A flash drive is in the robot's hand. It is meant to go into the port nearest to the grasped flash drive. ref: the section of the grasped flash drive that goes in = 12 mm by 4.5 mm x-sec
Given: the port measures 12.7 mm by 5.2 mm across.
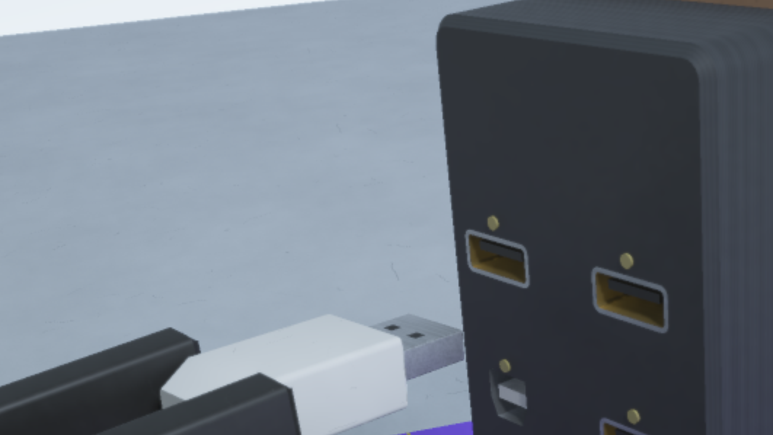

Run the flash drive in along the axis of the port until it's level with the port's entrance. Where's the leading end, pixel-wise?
[511, 308]

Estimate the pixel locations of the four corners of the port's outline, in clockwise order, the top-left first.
[468, 233], [524, 249], [526, 284], [471, 266]

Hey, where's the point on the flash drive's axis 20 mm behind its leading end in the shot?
[321, 375]

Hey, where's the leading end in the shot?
[436, 336]

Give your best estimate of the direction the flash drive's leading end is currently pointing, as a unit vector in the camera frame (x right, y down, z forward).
[0.74, -0.30, 0.60]

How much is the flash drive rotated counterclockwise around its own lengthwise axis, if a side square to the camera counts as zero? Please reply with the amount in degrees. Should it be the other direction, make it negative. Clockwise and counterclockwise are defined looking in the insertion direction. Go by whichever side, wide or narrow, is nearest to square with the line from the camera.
-24

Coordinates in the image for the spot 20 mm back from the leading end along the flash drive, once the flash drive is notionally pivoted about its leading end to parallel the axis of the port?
[318, 380]

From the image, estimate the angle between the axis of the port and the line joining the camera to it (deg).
54°

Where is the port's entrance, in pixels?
[496, 258]

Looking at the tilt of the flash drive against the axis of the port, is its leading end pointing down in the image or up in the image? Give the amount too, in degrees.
down, 1°

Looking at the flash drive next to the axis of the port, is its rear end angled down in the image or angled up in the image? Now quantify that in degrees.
up, 1°

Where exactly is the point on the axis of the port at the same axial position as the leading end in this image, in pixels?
[421, 284]

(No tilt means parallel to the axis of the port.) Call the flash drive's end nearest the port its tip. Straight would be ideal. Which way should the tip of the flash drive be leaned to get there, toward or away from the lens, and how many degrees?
Toward the lens, 3°

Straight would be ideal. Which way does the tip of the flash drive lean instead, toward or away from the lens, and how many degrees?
Away from the lens, 3°
